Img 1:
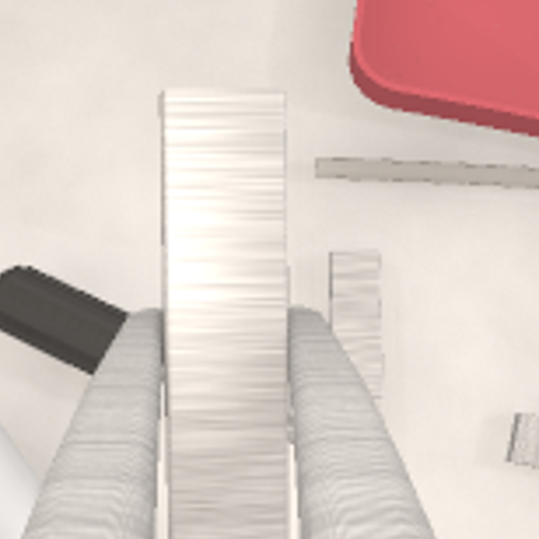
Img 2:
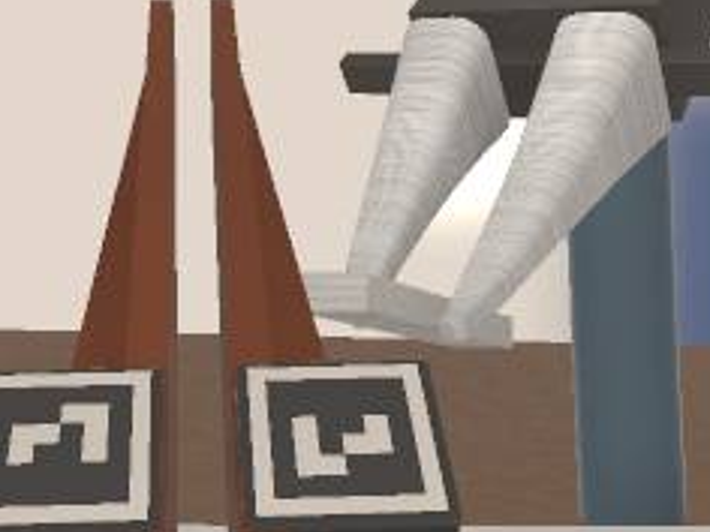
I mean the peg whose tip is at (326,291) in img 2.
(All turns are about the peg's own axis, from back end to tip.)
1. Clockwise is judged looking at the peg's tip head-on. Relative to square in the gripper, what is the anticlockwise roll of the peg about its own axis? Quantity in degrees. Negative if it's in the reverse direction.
6
